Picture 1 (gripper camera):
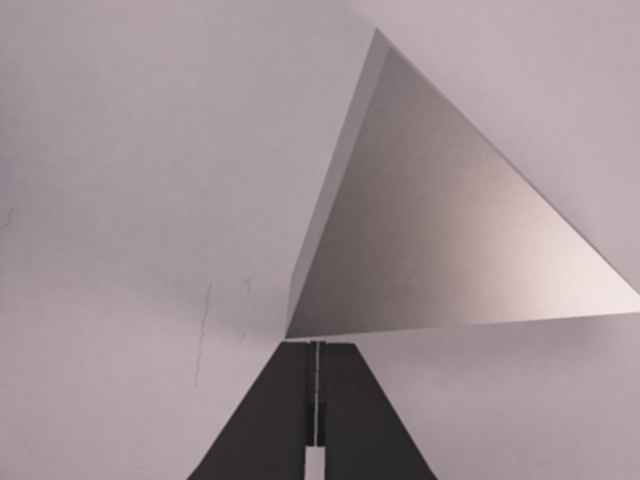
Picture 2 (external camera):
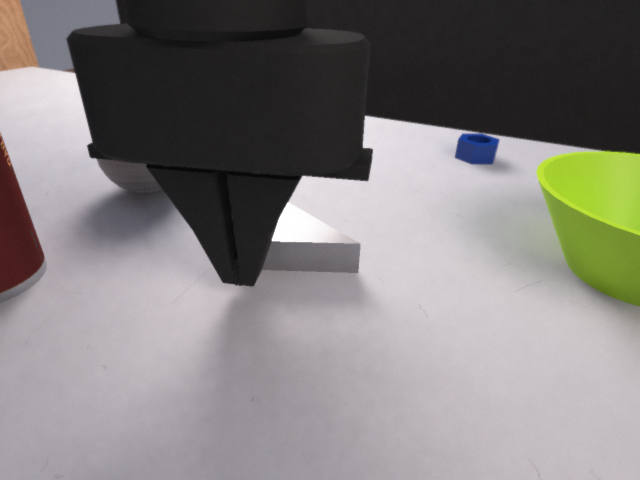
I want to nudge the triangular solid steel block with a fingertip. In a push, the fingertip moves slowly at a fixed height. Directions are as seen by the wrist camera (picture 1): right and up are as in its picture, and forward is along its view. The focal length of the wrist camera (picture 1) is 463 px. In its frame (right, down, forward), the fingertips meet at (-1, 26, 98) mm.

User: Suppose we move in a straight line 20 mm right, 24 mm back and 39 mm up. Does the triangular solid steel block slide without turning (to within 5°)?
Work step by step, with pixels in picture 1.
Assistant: The push goes from (317, 363) to (440, 160).
In picture 1, it goes mostly up.
The center of mass is at (432, 223). Projected to the push's height, it's at (430, 217).
The push's line passes left of the center of mass.
Pushing up, left of the center of mass, turns it clockwise.
Answer: No.
